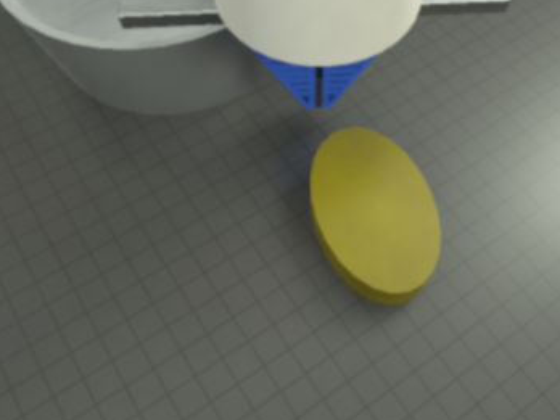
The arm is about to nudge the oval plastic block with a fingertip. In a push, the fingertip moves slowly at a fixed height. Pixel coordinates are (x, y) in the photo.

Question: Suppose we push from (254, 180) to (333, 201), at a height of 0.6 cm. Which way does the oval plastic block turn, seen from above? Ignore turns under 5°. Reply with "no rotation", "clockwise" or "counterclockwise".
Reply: no rotation
